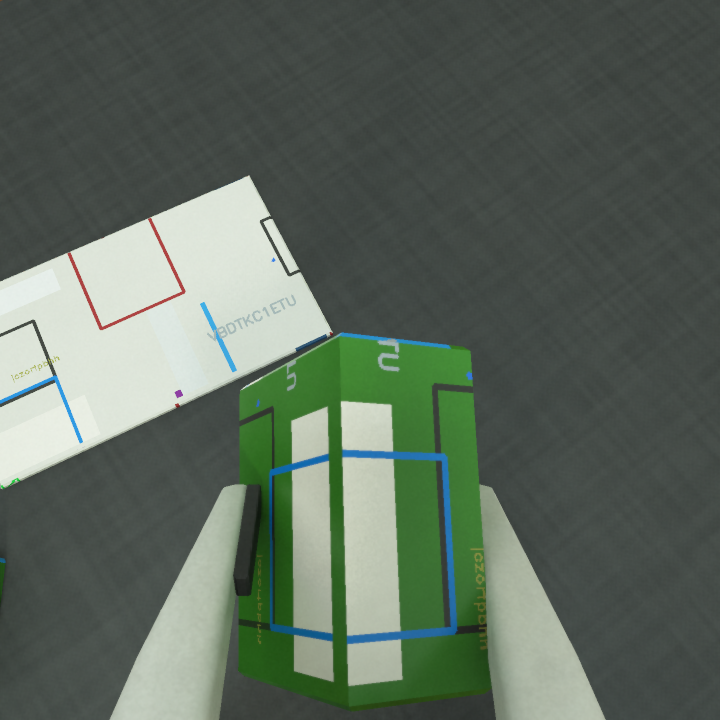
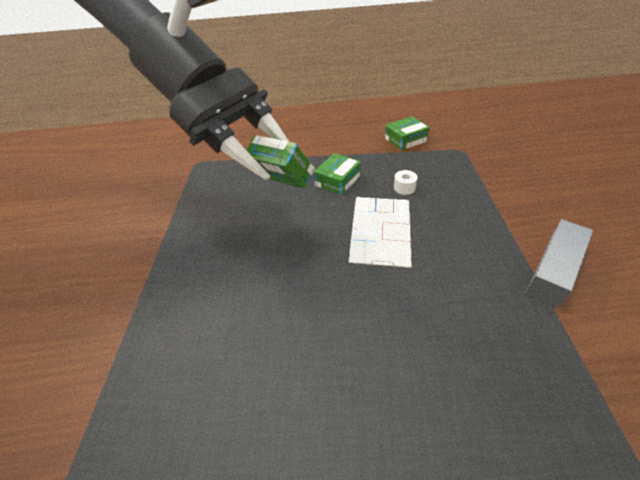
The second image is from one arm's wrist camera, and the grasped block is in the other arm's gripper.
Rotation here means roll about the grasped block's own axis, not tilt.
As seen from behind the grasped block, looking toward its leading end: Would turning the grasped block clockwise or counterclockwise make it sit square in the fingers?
counterclockwise
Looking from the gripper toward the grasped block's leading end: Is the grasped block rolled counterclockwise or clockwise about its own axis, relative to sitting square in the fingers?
clockwise
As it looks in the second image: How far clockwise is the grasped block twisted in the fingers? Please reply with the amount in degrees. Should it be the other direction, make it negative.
-28
